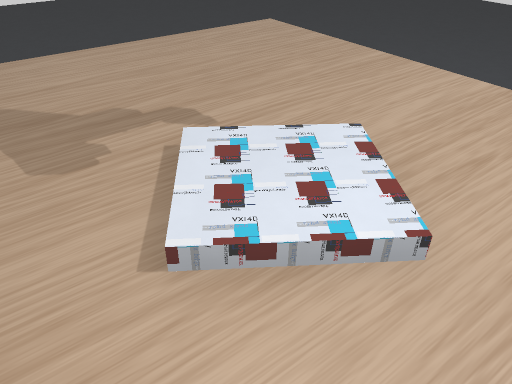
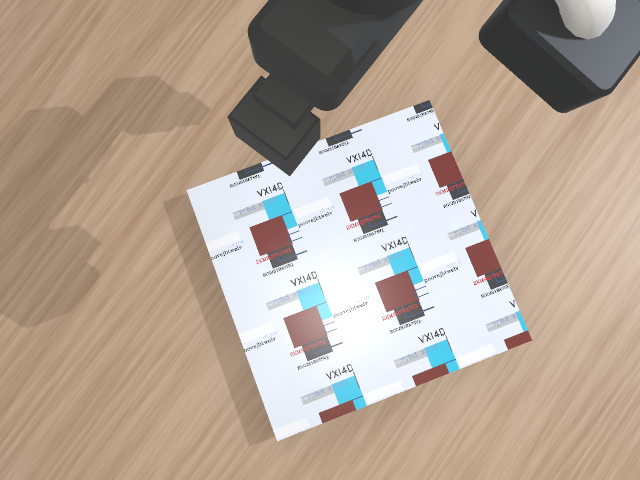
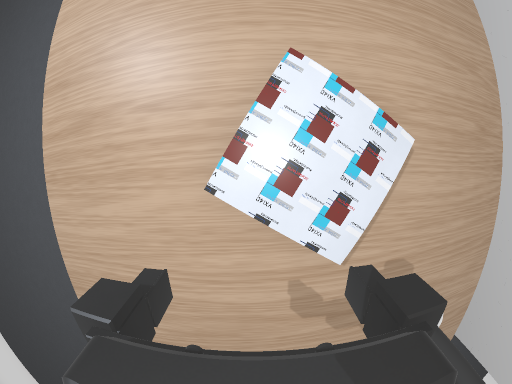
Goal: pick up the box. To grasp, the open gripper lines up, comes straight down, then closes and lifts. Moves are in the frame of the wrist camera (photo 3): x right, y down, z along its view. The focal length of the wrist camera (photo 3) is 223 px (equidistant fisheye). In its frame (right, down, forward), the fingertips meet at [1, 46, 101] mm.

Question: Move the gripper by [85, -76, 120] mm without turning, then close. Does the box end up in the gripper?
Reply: No.
